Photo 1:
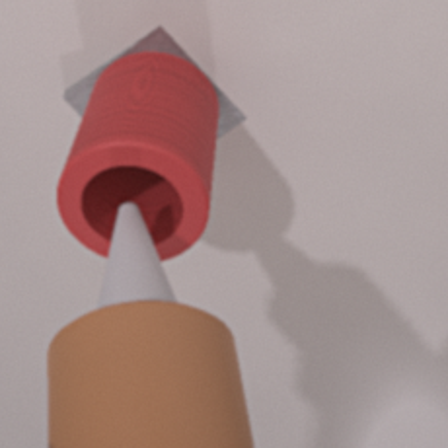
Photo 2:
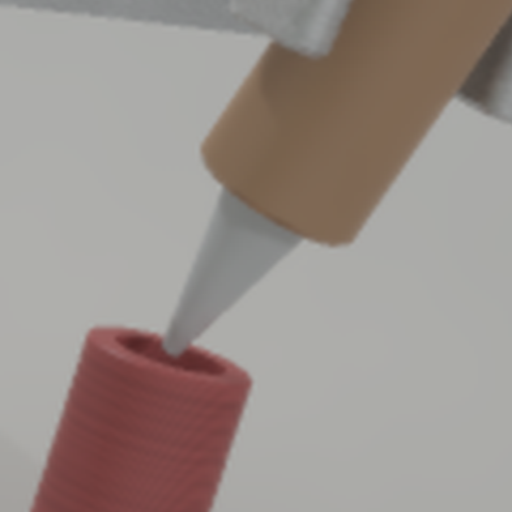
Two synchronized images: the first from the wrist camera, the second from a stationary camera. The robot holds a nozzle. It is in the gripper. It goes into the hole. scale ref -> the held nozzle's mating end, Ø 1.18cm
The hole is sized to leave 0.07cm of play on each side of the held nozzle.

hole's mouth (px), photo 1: [131, 207]
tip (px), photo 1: [128, 209]
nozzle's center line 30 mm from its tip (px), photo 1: [147, 413]
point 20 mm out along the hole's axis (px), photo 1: [107, 312]
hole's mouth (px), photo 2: [170, 354]
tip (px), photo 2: [169, 350]
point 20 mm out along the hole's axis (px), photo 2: [223, 193]
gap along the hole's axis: 0.000 m
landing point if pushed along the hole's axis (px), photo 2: [168, 354]
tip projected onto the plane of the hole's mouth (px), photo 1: [129, 207]
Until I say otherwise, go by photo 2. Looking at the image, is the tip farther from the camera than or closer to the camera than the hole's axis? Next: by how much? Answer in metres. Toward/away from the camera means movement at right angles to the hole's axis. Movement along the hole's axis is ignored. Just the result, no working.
0.000 m
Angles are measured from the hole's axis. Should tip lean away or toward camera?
toward
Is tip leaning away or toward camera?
away
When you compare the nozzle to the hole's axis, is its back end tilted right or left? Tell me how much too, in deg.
right, 16°
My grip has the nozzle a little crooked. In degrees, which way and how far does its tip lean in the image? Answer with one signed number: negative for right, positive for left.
16°
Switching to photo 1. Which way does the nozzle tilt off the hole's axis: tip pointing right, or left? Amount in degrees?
left, 13°
